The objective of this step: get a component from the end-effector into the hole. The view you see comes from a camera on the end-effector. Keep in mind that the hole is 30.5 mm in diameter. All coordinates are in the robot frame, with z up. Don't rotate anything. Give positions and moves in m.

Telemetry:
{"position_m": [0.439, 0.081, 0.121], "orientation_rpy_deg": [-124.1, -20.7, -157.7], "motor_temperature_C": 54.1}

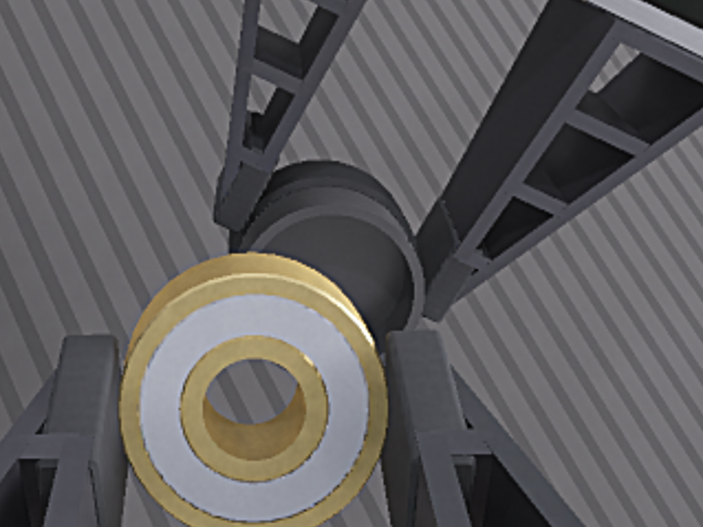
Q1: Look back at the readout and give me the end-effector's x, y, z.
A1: [0.439, 0.081, 0.121]
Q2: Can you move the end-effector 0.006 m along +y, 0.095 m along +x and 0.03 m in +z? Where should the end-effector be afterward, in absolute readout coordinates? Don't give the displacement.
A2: [0.534, 0.087, 0.151]
